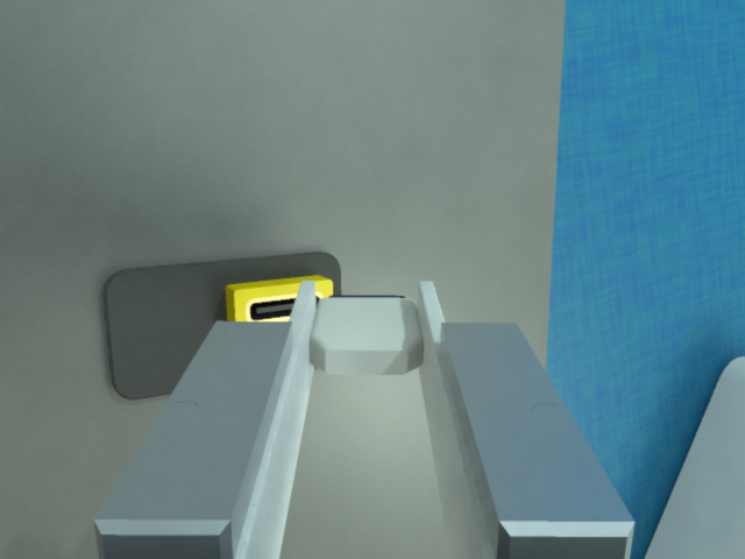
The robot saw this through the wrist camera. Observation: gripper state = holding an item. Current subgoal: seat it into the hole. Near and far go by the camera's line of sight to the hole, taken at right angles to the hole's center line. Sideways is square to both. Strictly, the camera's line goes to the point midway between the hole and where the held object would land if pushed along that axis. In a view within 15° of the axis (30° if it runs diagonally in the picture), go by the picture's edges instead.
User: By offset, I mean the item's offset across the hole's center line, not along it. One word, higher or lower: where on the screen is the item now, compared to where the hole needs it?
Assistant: higher
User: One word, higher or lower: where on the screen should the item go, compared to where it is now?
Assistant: lower
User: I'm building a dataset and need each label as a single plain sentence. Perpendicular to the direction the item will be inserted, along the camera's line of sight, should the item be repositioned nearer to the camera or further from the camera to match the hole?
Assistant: It should be repositioned nearer to the camera.
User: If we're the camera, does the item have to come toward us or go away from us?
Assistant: toward us
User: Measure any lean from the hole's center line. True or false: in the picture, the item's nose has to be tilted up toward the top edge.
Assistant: False
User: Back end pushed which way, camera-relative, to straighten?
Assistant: Away from the camera.
